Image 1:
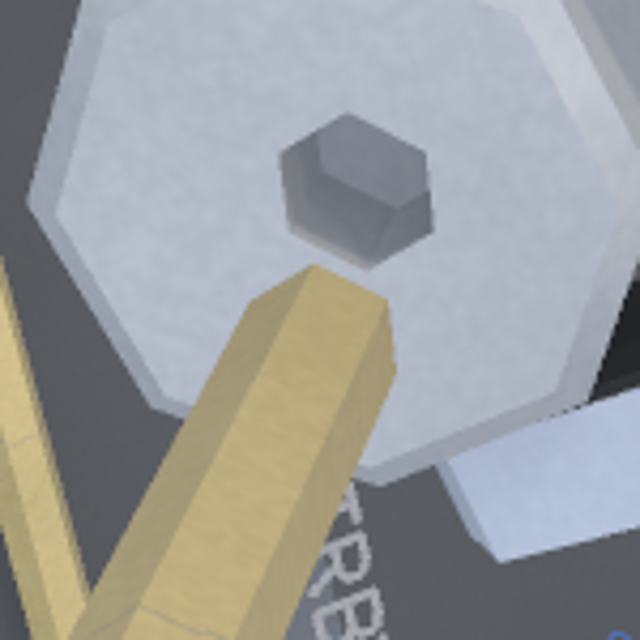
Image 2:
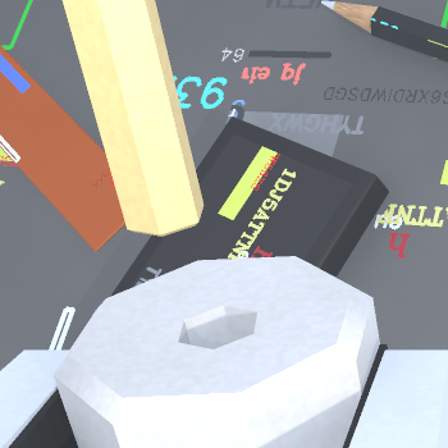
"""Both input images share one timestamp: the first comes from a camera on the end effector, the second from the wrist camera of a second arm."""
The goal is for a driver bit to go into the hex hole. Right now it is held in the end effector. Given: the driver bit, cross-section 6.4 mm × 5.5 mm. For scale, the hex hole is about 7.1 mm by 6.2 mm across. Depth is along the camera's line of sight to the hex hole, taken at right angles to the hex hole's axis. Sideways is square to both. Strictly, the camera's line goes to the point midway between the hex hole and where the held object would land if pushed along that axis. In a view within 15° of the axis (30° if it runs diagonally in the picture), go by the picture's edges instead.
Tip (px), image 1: (325, 333)
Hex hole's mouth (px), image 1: (356, 192)
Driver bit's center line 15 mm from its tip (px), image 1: (250, 489)
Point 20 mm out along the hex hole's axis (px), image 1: (262, 378)
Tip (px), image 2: (167, 221)
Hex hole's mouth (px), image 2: (218, 326)
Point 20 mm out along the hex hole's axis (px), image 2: (163, 103)
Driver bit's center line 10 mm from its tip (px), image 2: (136, 103)
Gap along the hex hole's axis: 9.8 mm
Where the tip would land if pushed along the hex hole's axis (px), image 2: (194, 323)
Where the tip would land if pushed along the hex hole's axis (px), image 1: (367, 245)

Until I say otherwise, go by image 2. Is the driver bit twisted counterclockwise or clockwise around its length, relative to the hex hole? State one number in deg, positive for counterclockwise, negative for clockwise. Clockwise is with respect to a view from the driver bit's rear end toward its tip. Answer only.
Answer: 0

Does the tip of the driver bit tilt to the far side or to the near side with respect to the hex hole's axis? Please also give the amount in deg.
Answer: 0°

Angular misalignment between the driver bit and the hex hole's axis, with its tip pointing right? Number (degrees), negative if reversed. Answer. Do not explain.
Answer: 0

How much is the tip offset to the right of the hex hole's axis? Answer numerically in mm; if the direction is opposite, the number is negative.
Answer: -1.9

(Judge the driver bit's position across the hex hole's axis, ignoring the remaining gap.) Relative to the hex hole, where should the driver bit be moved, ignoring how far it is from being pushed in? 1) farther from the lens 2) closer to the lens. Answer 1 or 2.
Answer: 2

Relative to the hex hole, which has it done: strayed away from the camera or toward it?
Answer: away
